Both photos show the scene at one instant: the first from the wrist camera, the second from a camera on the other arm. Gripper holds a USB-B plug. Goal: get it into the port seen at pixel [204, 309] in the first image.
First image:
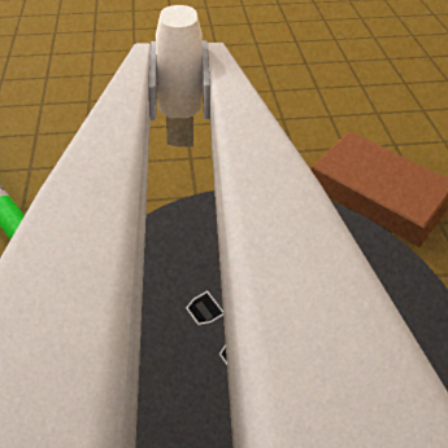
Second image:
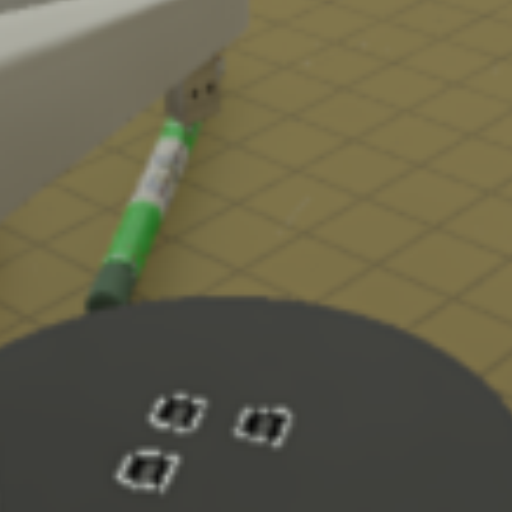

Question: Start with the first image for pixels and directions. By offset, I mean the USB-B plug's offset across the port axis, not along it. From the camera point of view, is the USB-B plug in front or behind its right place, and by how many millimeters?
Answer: Behind, 12.8 mm

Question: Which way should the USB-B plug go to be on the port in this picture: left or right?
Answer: right

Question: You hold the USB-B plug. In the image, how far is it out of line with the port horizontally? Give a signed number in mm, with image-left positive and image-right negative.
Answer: +6.8 mm

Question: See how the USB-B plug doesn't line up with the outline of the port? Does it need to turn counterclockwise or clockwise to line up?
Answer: counterclockwise

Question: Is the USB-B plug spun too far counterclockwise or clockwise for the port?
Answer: Clockwise
